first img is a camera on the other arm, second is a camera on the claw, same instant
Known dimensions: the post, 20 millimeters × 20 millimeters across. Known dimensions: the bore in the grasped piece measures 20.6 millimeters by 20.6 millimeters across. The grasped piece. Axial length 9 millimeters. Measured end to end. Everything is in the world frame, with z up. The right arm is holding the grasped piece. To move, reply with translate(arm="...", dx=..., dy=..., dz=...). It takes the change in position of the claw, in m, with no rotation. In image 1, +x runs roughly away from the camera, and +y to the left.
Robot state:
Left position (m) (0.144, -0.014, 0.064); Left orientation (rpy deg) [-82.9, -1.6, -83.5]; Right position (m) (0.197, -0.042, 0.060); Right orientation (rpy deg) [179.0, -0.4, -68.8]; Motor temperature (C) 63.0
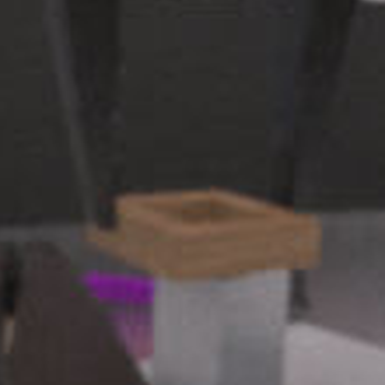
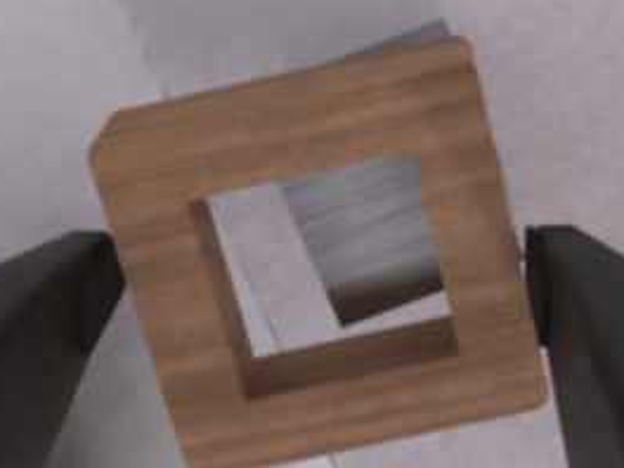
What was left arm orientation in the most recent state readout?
[-82.9, -1.6, -83.5]
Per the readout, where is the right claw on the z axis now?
0.060
